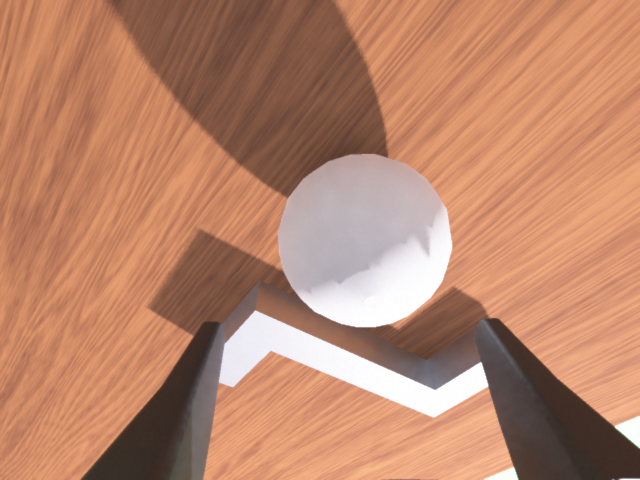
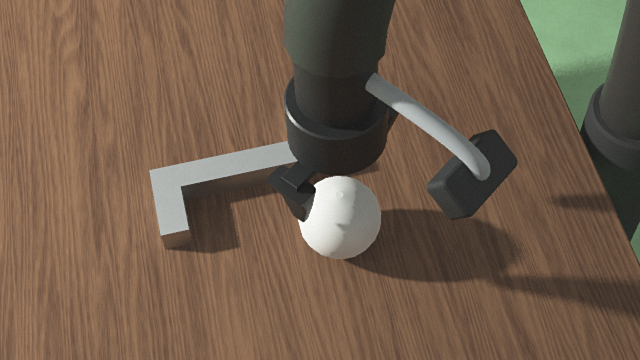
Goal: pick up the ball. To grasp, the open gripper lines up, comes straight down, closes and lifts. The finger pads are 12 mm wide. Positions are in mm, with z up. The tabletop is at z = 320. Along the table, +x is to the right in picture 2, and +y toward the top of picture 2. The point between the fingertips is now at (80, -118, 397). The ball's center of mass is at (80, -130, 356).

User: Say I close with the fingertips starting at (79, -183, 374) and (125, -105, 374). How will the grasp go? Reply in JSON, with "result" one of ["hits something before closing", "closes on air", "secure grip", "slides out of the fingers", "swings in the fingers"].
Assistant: {"result": "slides out of the fingers"}
